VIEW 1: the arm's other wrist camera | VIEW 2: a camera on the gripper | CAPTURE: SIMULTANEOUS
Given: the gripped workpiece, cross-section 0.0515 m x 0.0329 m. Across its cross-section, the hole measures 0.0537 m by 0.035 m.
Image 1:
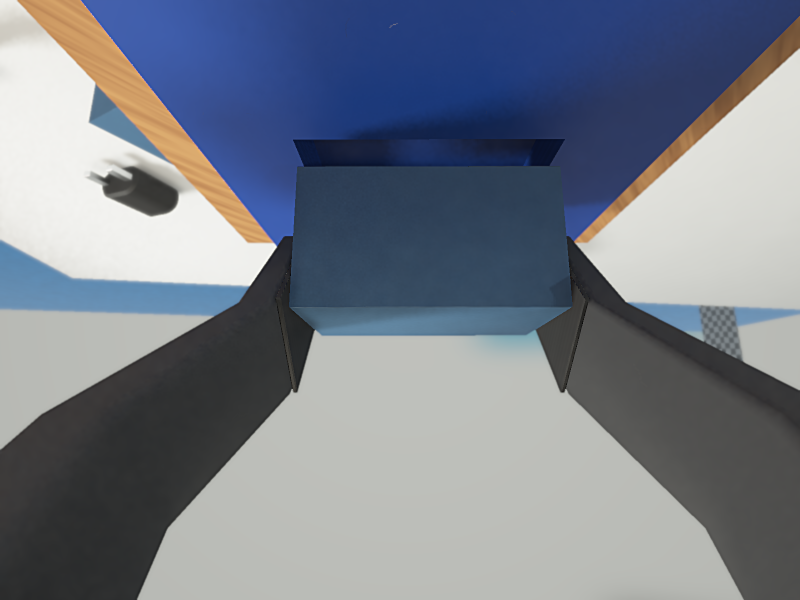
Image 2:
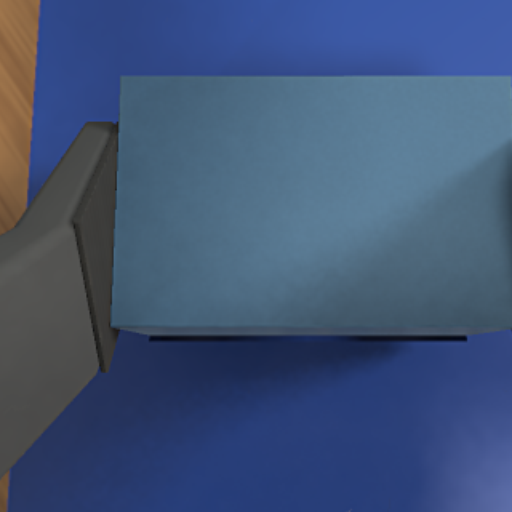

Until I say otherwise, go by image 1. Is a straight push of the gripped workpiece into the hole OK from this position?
Yes. It's lined up and straight, so guide it straight in.
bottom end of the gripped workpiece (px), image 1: (425, 202)
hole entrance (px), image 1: (425, 182)
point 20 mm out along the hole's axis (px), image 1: (426, 263)
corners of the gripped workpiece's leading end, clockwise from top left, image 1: (297, 166), (560, 165), (519, 230), (325, 230)
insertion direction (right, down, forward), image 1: [0.00, -0.97, 0.23]
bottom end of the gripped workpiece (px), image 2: (308, 235)
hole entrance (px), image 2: (307, 239)
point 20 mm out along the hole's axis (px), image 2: (311, 216)
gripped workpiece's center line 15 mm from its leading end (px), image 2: (312, 217)
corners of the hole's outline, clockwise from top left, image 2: (155, 141), (457, 141), (467, 341), (149, 341)
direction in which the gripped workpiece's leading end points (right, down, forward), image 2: [0.00, 0.18, 0.98]
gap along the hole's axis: 5 mm
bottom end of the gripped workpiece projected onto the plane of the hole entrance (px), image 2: (307, 240)
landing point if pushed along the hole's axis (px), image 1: (425, 181)
